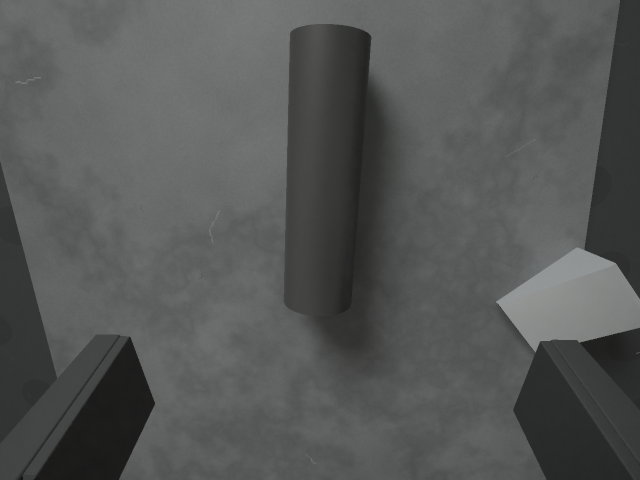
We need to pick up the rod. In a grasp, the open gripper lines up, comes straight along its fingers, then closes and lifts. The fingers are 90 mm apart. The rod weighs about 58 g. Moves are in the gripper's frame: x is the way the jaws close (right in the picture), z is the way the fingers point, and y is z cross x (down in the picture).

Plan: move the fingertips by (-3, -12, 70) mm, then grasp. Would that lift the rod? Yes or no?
Yes
